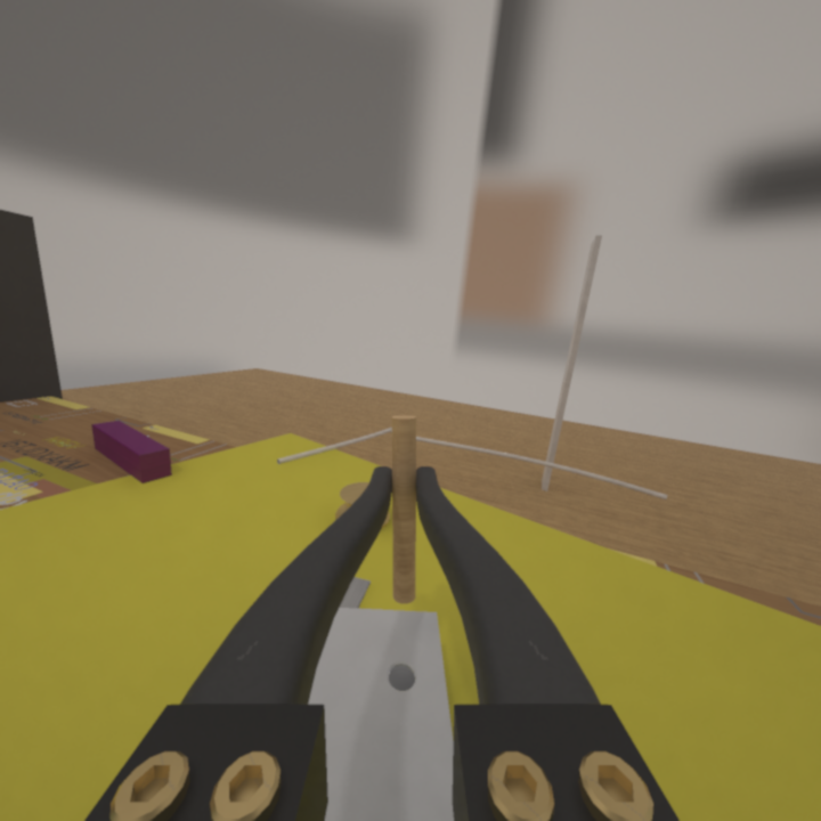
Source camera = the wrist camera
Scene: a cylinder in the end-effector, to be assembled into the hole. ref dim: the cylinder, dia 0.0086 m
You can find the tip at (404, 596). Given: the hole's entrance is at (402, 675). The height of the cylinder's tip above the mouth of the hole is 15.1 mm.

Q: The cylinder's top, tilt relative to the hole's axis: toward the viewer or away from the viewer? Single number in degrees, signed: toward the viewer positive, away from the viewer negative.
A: -6.3
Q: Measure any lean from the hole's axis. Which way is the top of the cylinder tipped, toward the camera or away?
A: away
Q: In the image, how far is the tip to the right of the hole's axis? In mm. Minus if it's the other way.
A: -2.3
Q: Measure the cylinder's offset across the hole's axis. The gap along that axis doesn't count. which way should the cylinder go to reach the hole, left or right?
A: right
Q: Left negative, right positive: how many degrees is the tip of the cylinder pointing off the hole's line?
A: 5.9°
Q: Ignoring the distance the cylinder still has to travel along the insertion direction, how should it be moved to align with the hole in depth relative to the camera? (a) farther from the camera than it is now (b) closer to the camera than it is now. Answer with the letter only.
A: b
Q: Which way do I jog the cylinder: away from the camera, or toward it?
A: toward
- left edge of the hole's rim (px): (388, 673)
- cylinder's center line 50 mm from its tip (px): (404, 468)
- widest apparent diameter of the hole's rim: 28 px
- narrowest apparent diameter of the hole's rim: 26 px
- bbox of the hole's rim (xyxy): [388, 662, 415, 689]
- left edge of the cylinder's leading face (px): (393, 595)
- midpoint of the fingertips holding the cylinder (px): (404, 477)
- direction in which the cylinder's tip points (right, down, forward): [0.00, 0.99, 0.13]
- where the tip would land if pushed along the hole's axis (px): (400, 628)
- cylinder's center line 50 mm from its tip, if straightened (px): (417, 475)
